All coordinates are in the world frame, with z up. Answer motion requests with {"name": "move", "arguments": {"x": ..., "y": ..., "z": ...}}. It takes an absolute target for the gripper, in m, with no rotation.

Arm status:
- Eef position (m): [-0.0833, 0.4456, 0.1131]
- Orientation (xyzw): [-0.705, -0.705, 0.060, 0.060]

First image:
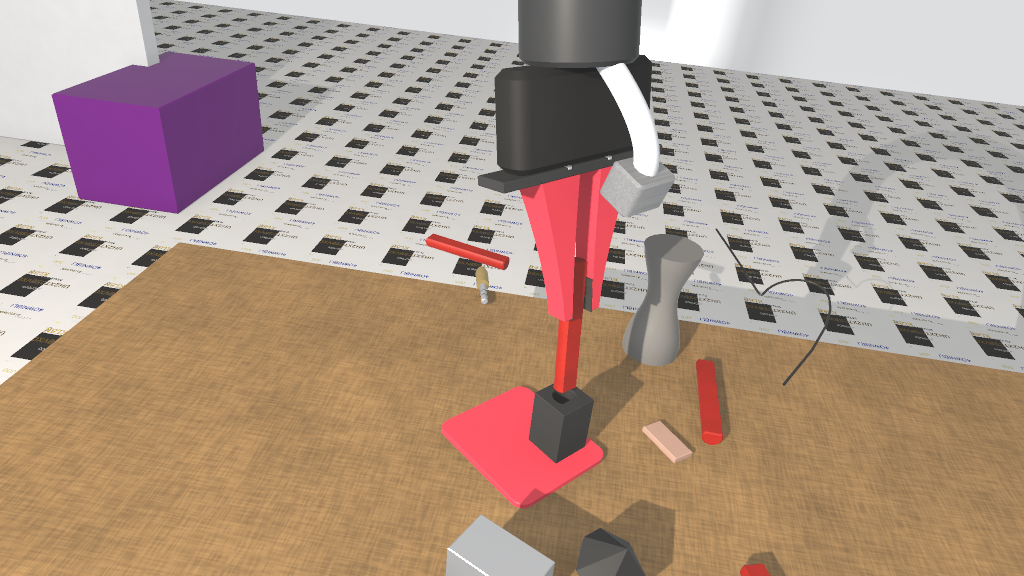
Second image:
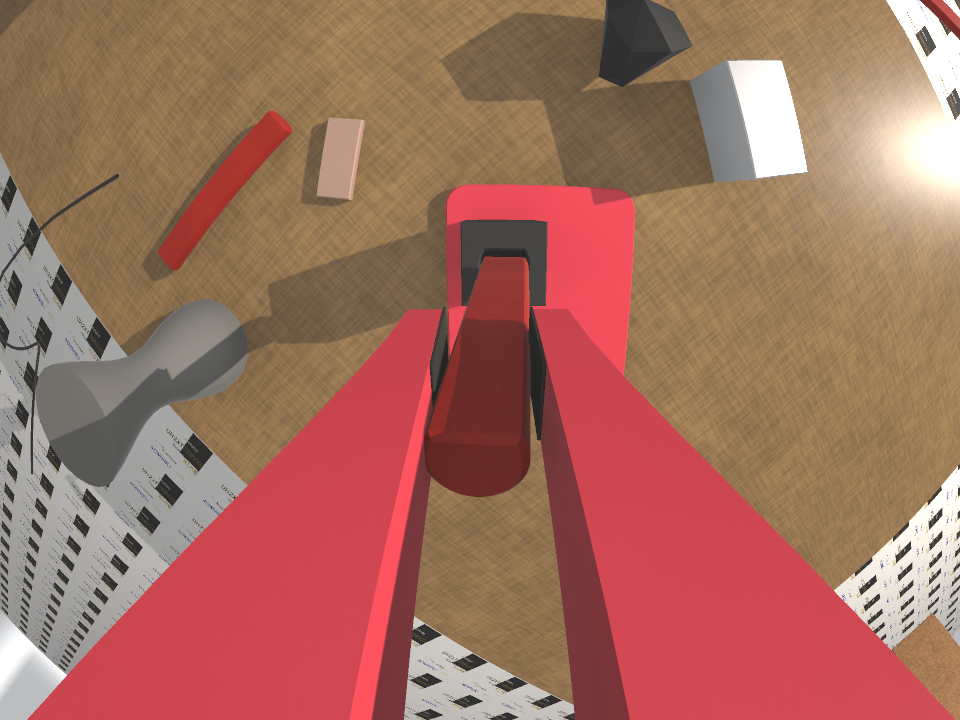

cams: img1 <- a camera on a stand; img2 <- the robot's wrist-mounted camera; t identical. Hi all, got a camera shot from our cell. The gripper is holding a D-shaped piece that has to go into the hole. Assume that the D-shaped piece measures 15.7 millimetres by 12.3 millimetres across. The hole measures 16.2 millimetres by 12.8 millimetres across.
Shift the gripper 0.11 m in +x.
{"name": "move", "arguments": {"x": 0.0267, "y": 0.4456, "z": 0.1131}}
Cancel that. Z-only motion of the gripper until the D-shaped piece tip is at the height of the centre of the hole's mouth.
{"name": "move", "arguments": {"x": -0.0833, "y": 0.4456, "z": 0.1071}}
